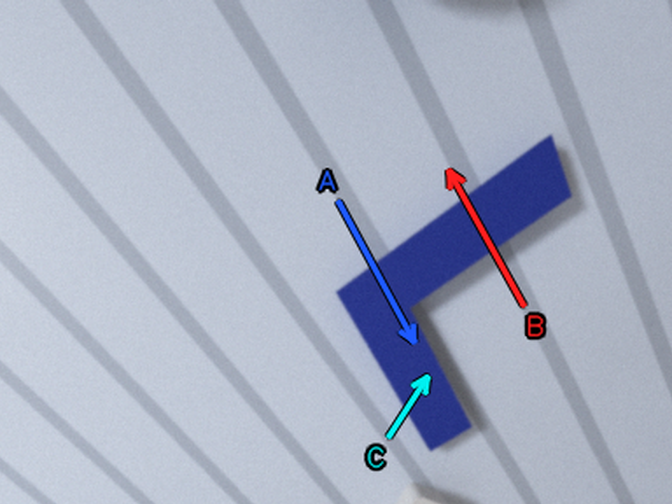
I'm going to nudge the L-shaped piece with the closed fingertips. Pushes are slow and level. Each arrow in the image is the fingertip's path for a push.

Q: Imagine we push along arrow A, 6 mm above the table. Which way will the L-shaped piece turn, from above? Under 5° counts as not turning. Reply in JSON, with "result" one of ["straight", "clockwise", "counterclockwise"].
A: {"result": "counterclockwise"}
